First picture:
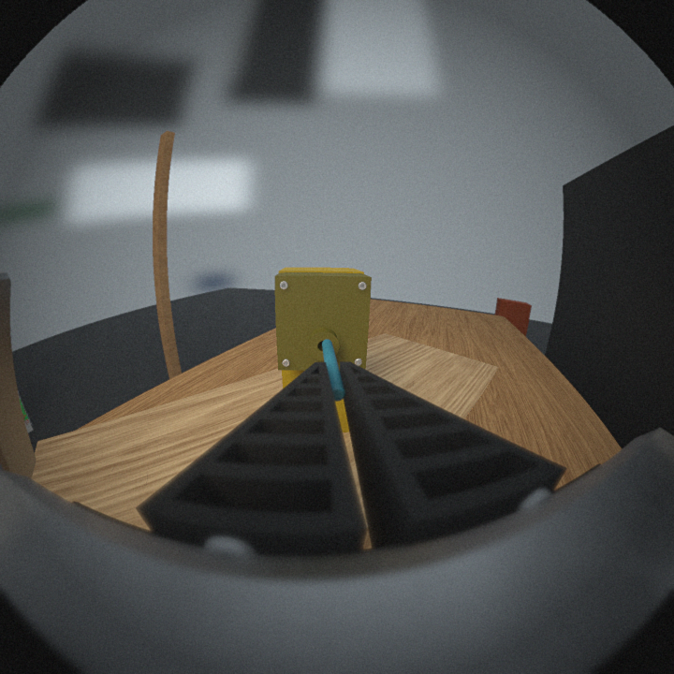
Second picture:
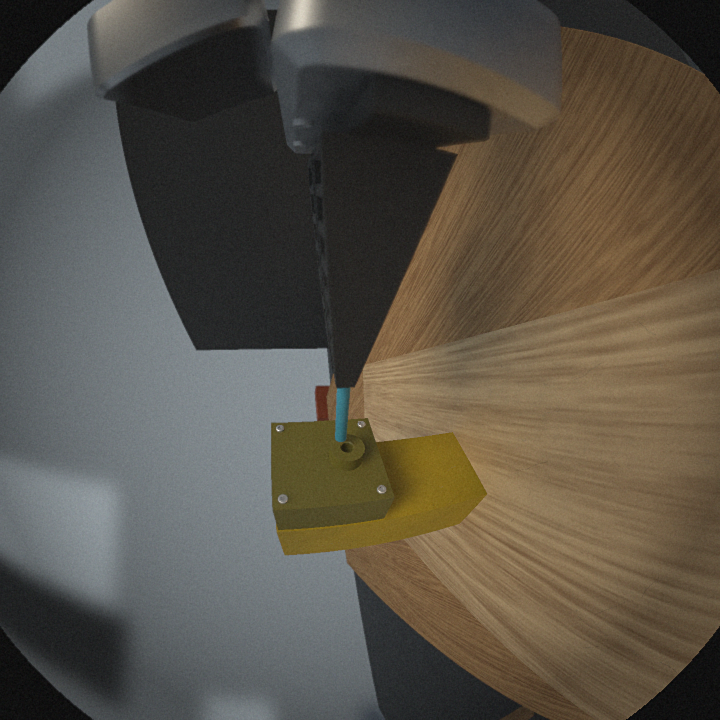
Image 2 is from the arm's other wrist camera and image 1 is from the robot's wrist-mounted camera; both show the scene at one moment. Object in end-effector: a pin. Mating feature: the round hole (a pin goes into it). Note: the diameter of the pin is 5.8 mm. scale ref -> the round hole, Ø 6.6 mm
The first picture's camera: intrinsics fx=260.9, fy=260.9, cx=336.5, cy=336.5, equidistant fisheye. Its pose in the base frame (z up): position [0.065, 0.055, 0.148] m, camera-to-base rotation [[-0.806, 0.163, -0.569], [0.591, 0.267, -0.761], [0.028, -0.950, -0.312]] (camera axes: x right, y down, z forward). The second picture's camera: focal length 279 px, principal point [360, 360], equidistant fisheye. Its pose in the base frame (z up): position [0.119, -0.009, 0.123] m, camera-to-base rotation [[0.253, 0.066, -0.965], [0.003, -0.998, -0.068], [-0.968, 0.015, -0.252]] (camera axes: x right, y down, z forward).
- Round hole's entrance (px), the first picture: [323, 346]
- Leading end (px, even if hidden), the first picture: [327, 343]
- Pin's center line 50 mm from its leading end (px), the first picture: [334, 381]
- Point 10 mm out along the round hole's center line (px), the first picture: [324, 352]
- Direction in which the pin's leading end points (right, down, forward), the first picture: [-0.09, -0.27, 0.96]
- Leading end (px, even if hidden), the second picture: [340, 438]
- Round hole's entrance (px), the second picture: [347, 447]
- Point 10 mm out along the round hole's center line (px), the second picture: [349, 434]
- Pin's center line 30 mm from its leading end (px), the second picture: [343, 395]
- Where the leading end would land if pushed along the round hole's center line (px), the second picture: [339, 445]
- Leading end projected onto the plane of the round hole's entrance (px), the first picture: [326, 340]

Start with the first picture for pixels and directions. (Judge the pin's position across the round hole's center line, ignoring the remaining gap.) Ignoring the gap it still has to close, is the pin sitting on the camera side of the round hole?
Yes

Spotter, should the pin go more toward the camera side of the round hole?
No

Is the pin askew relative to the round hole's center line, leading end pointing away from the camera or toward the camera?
Away

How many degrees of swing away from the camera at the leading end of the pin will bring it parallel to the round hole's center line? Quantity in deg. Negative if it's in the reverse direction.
-3

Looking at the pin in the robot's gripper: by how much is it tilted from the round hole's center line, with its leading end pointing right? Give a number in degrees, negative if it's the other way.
0

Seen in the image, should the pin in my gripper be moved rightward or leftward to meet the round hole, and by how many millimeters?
Leftward, 2.2 mm

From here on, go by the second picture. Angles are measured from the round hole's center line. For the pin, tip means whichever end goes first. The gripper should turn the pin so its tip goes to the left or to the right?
So the tip goes to the left.
